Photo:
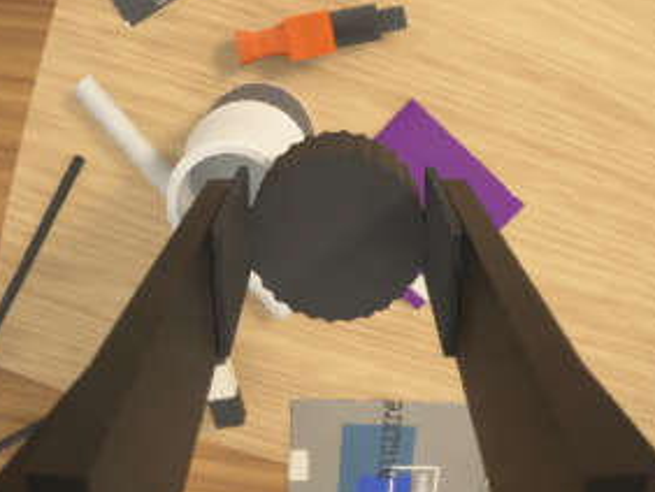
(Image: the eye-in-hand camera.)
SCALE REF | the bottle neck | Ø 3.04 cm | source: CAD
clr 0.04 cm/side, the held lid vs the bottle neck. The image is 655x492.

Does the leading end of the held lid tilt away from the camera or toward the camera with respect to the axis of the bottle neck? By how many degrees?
0°

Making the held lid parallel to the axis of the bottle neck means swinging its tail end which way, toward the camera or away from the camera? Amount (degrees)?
0°

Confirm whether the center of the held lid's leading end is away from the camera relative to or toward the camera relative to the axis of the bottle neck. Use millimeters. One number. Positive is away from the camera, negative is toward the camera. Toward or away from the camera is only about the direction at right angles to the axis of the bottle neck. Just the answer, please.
-5.4

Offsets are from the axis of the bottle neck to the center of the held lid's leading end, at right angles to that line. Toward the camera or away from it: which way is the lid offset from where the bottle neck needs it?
Toward

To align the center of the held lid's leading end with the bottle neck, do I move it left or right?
Left
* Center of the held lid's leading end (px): (339, 210)
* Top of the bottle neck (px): (229, 206)
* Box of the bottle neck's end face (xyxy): [167, 144, 293, 264]
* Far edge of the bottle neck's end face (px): (219, 263)
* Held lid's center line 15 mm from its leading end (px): (336, 233)
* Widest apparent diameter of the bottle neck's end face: 127 px
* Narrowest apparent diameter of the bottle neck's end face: 119 px
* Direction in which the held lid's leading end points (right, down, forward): [0.04, -0.27, 0.96]
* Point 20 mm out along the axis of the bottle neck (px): (217, 236)
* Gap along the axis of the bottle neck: 3.4 mm
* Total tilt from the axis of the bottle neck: 2°
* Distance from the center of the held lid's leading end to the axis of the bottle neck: 24.9 mm
